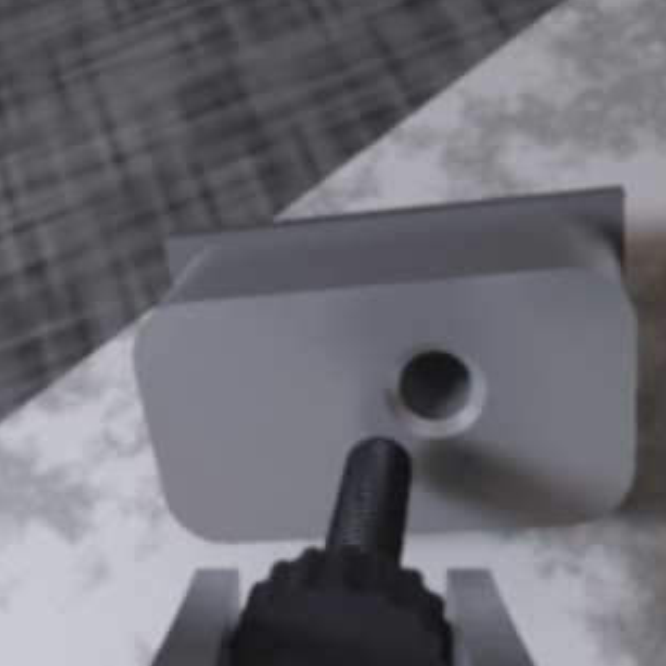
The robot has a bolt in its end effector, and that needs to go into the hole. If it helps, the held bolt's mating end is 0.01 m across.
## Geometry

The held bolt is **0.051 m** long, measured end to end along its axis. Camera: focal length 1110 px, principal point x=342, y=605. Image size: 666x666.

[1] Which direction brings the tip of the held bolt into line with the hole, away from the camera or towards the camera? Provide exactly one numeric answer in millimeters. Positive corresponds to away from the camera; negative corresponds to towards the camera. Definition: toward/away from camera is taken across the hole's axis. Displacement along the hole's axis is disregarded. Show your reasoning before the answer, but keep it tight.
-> Leading end at x=379, y=466, hole at x=434, y=391
Gap along the axis ≈ 8.3 mm
Pushed straight in, it lands at x=384, y=442
Its miss has a component of 57.4 px away from the camera
Scale that way ≈ 6.31 px/mm
Offset = 57.4 / 6.31 = 9.1 mm
Final answer: -9.1
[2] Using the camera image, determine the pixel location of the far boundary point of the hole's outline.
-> x=429, y=425
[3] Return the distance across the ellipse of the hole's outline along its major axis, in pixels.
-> 75 px
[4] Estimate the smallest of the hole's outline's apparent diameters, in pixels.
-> 70 px
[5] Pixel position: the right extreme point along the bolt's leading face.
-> x=412, y=471
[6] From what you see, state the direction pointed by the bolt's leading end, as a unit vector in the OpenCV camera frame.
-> [0.11, -0.54, 0.83]
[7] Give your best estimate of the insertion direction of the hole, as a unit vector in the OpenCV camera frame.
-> [0.11, -0.54, 0.83]
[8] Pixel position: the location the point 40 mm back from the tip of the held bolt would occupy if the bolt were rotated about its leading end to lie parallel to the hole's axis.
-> x=349, y=621
